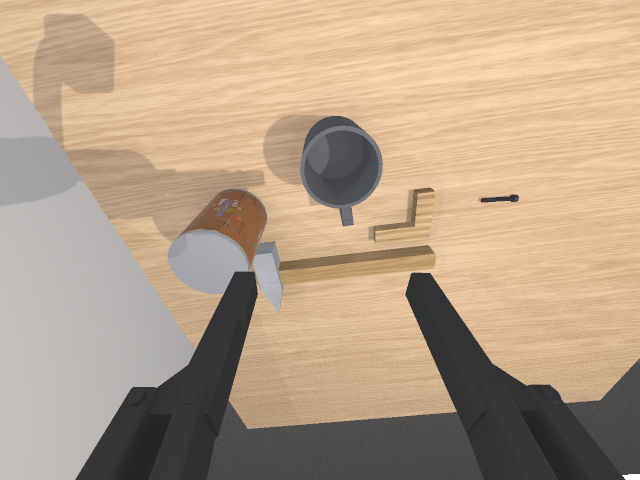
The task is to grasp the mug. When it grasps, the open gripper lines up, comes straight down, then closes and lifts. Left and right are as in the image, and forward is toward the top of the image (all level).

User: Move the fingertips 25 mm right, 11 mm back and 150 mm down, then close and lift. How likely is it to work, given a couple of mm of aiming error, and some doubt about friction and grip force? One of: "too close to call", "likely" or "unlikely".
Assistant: too close to call

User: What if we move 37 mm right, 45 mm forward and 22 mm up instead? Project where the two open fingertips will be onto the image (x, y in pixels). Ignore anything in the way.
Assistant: (338, 223) and (565, 226)

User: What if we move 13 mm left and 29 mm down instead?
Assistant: (243, 251) and (370, 252)

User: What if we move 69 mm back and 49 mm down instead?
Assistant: (280, 306) and (372, 306)

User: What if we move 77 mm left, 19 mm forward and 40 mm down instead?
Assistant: (134, 213) and (264, 215)

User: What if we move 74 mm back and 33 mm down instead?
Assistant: (278, 327) and (376, 327)

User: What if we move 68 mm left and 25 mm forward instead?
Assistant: (92, 241) and (267, 243)

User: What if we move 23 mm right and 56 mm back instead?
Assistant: (305, 351) and (426, 351)
